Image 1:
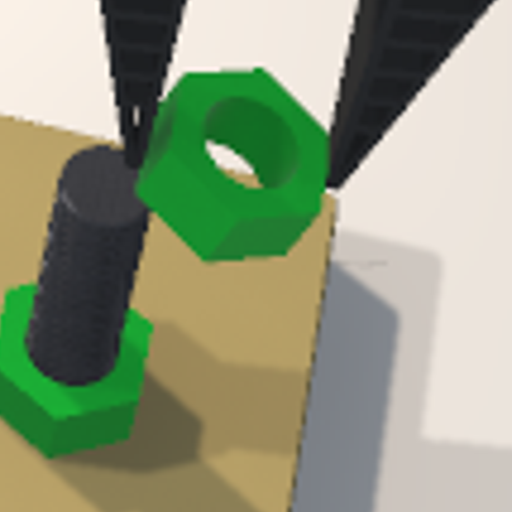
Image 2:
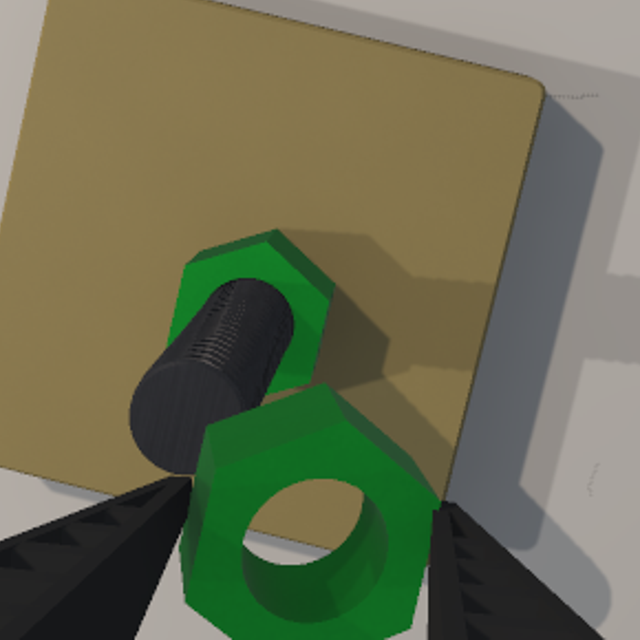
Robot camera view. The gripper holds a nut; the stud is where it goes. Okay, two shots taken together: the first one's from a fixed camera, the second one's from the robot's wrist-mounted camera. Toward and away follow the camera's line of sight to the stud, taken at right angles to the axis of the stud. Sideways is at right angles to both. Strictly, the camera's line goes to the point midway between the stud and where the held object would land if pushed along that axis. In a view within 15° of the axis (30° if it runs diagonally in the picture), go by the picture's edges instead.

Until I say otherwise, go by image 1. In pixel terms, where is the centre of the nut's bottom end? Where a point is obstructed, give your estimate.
(215, 187)
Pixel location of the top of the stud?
(107, 184)
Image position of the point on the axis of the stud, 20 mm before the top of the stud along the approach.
(123, 113)
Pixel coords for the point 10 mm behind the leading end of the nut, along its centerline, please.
(241, 154)
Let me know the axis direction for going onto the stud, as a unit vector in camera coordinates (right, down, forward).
[-0.04, 0.69, 0.72]
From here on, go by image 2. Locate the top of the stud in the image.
(186, 419)
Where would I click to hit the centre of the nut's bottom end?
(297, 499)
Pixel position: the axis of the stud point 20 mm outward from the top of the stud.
(148, 479)
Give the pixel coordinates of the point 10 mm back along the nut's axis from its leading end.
(310, 536)
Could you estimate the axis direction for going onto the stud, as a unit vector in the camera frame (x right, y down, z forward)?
[0.04, -0.07, 1.00]
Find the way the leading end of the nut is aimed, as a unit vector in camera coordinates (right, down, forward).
[-0.22, -0.08, 0.97]
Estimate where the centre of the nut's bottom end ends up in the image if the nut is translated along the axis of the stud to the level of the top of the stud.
(306, 468)
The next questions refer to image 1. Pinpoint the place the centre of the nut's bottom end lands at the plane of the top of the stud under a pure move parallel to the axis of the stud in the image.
(206, 222)
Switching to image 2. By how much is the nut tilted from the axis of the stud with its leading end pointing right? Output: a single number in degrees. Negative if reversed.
-14
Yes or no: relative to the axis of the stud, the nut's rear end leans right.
yes
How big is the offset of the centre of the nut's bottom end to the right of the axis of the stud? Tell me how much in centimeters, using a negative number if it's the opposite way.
1.7
